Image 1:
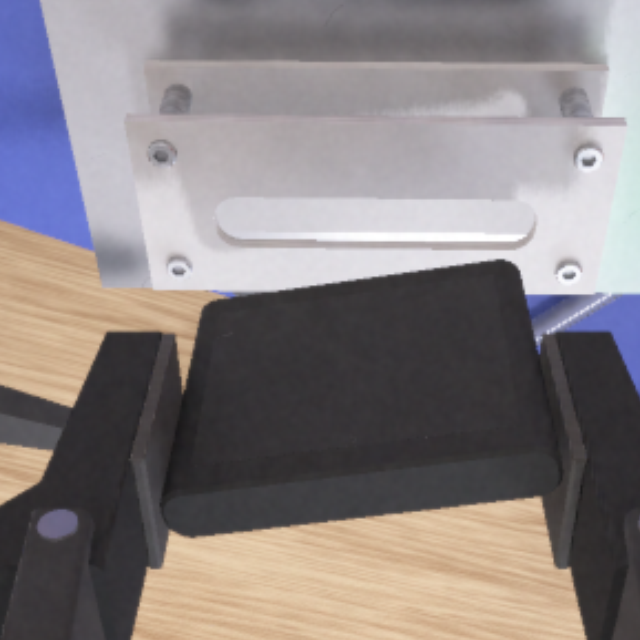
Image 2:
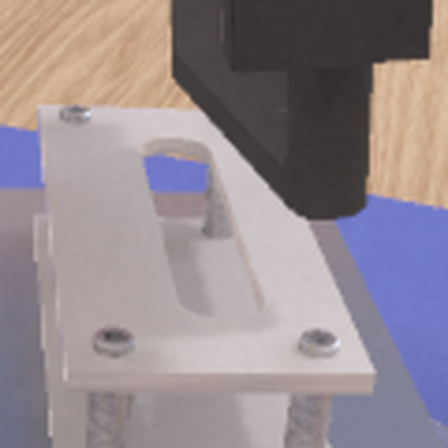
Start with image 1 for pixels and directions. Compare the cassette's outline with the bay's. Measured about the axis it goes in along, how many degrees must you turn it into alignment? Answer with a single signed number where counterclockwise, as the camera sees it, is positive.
-10 degrees
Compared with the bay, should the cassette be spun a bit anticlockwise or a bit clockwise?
clockwise
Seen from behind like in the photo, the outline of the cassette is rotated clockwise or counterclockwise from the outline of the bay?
counterclockwise
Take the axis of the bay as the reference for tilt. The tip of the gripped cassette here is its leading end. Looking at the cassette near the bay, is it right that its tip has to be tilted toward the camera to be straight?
Yes
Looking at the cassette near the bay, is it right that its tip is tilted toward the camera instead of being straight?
No
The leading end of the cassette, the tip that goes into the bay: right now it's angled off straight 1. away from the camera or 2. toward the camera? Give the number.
1
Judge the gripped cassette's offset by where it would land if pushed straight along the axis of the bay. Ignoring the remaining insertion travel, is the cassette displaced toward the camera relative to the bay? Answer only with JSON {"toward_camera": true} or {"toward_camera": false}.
{"toward_camera": false}
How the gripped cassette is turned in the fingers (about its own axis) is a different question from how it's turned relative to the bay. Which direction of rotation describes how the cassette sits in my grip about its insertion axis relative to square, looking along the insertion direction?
Counterclockwise
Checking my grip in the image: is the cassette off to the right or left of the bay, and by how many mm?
Left, 2.4 mm
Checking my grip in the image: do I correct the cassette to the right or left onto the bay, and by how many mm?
Right, 2.4 mm
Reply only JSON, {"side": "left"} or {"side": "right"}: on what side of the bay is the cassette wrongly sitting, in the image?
{"side": "left"}
